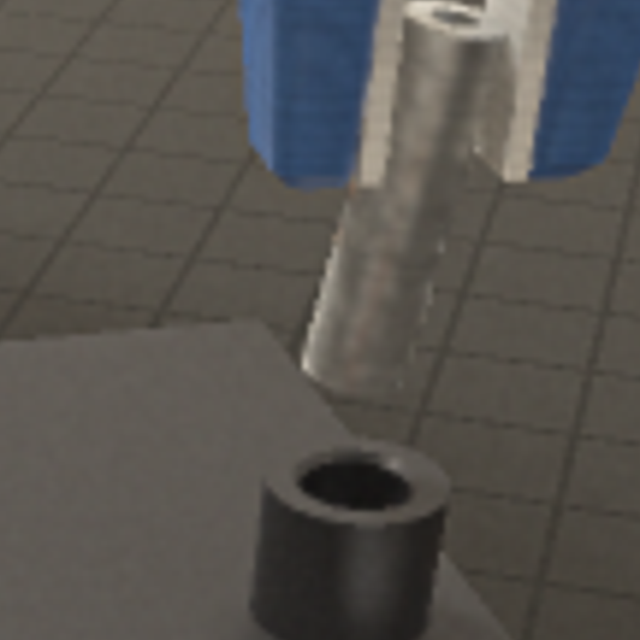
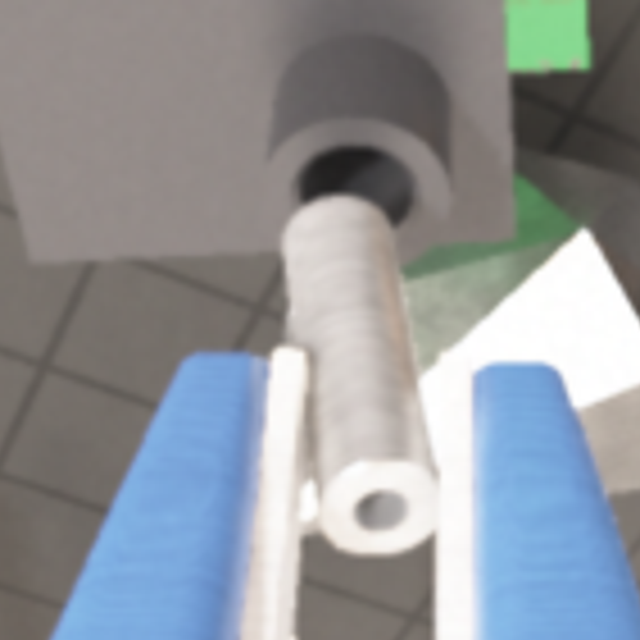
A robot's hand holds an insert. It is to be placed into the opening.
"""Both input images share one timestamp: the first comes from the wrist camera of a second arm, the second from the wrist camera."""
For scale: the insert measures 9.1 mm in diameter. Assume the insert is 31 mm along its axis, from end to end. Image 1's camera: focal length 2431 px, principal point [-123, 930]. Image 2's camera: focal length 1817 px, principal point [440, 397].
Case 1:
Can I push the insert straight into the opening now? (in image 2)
No. Swing the insert's back end 8 degrees left, pivoting on its leading end. Move the insert 1.2 mm right and 2.1 mm farther from the camera. Then push it straight in.
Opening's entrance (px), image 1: [357, 479]
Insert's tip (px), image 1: [351, 373]
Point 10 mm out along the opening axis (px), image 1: [371, 377]
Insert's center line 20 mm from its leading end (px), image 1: [415, 154]
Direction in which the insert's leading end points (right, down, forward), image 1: [-0.15, 0.78, 0.61]
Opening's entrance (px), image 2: [356, 199]
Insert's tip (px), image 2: [338, 242]
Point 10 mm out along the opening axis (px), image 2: [350, 269]
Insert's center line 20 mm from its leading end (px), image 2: [364, 403]
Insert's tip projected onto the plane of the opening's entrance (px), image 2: [343, 177]
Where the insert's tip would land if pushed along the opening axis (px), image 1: [339, 468]
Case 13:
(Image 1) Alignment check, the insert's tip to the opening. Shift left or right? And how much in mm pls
1.7 mm right
